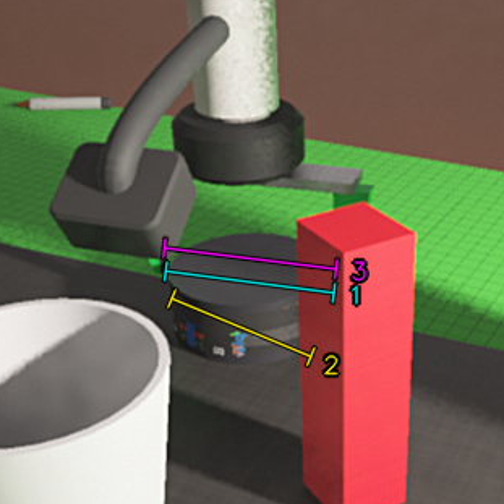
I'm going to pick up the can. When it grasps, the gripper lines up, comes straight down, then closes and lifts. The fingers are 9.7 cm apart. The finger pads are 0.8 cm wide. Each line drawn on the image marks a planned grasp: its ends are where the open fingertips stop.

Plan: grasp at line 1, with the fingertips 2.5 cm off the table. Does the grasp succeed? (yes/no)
yes
